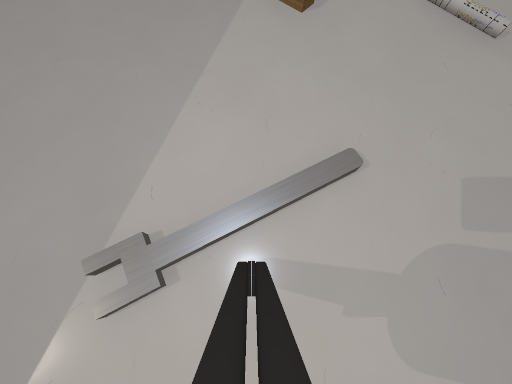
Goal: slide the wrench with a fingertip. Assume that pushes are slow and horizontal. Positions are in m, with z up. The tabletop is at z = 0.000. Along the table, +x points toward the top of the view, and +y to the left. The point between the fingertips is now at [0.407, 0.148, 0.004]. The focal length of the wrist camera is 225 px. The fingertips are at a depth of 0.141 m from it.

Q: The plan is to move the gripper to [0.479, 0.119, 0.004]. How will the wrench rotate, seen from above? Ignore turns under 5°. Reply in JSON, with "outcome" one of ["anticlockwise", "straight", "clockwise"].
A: {"outcome": "anticlockwise"}

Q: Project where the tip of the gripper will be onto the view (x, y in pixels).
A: [291, 168]

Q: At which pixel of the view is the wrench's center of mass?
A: [227, 221]

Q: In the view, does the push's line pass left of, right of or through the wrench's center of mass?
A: Right of it
